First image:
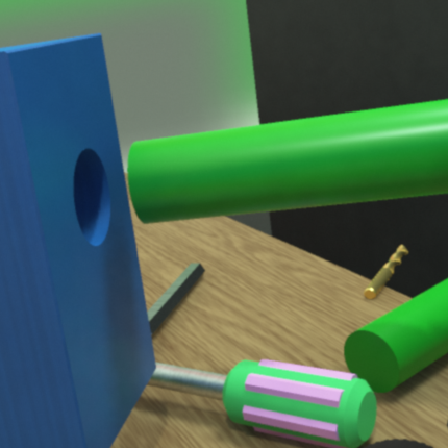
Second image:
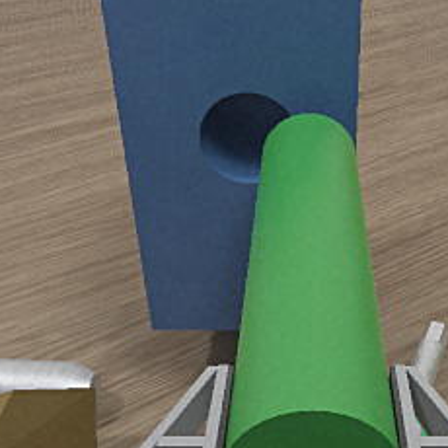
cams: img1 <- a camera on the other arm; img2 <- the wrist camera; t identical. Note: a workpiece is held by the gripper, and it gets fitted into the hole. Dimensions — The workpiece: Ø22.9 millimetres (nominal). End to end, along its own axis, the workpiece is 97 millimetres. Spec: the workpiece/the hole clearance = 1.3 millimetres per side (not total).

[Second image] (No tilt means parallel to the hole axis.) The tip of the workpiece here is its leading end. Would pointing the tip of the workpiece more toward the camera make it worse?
No

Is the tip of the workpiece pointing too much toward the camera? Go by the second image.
No

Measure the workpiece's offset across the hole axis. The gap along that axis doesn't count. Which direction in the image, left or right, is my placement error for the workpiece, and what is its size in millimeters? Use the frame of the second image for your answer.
Right, 15.4 mm

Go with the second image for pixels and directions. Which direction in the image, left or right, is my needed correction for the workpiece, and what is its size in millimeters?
Left, 15.4 mm

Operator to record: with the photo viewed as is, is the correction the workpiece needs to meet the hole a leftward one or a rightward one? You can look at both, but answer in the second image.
Leftward
